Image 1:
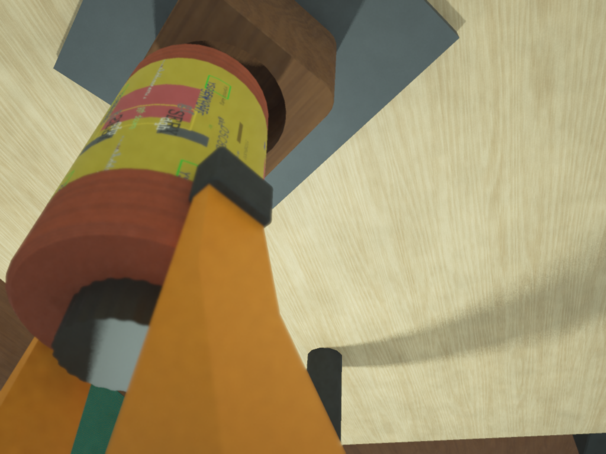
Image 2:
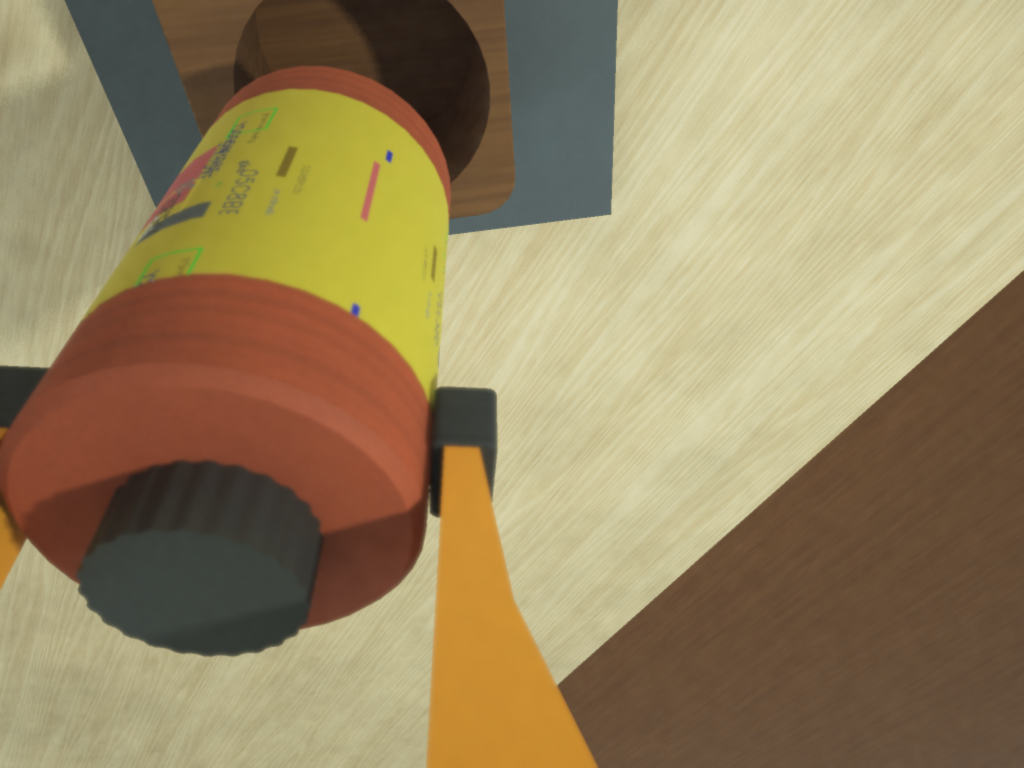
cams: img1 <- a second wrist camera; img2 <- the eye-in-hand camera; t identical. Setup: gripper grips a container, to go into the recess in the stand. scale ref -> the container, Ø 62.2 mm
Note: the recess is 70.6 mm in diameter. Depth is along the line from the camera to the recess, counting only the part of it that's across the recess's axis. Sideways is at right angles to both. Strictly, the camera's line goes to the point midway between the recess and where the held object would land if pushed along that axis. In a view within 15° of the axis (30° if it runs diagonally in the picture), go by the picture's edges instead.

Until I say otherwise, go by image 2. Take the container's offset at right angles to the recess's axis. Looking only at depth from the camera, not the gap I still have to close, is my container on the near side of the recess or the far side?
It's on the far side.

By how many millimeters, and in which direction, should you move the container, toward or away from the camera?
12 mm toward the camera

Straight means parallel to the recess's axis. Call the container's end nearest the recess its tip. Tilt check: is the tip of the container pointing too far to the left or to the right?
right

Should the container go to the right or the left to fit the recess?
It should go to the right.
